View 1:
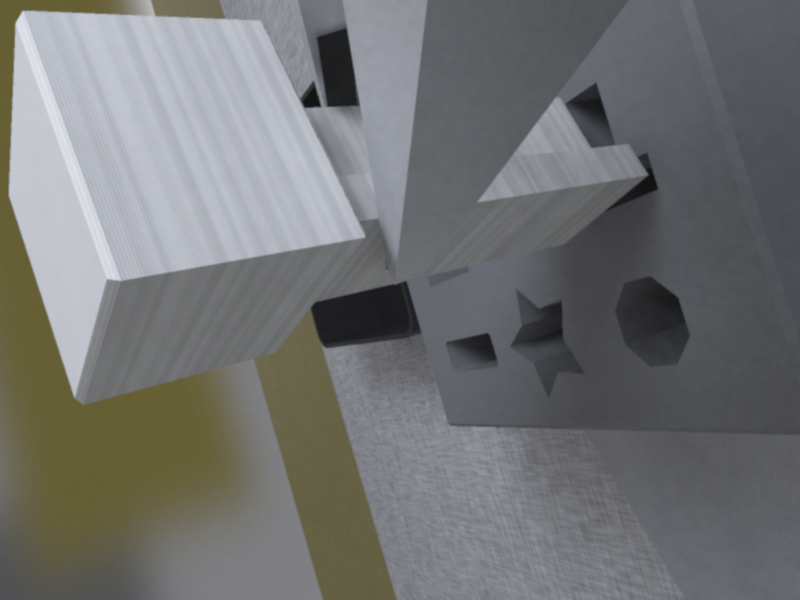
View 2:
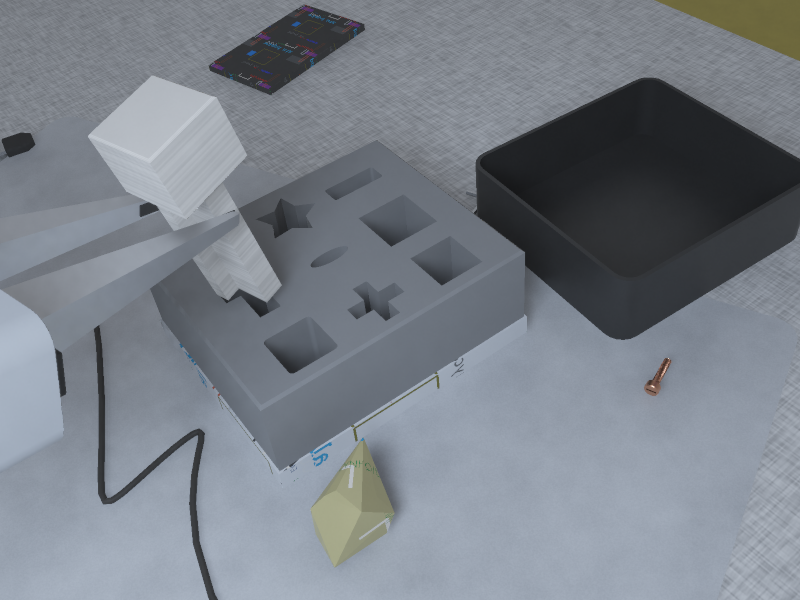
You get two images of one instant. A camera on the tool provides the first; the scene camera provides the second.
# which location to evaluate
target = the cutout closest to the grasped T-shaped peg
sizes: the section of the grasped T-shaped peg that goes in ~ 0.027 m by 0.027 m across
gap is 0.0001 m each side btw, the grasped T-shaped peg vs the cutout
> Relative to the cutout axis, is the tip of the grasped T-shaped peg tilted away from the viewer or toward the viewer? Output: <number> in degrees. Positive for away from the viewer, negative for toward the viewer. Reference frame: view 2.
4
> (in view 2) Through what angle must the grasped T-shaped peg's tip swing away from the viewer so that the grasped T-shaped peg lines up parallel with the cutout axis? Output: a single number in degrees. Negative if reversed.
-4
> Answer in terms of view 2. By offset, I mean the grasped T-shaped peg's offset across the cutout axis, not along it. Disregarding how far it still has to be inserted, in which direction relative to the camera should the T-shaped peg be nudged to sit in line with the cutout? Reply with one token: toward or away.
toward
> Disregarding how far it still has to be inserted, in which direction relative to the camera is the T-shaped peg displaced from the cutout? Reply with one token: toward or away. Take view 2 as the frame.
away
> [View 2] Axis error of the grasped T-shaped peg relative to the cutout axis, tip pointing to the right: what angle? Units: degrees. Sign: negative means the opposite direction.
11
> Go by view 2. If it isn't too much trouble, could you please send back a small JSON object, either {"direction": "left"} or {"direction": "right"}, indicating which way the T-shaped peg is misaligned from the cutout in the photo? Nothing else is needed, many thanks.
{"direction": "right"}
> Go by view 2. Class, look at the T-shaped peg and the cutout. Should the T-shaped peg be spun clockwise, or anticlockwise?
clockwise
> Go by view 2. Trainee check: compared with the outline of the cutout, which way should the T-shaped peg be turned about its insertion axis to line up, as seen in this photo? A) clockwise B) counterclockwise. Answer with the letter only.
A
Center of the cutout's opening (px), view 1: (597, 150)
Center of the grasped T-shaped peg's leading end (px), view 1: (575, 161)
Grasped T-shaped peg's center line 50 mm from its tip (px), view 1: (401, 183)
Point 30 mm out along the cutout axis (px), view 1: (487, 171)
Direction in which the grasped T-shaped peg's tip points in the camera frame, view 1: [0.79, -0.20, 0.59]
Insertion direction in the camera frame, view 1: [0.88, -0.24, 0.41]
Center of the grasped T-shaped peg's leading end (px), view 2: (255, 284)
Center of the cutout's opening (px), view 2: (256, 296)
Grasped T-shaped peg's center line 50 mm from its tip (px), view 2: (212, 216)
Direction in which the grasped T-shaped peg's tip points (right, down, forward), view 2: [0.24, 0.59, 0.77]
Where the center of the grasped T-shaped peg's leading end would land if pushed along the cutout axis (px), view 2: (257, 293)
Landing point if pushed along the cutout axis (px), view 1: (595, 157)
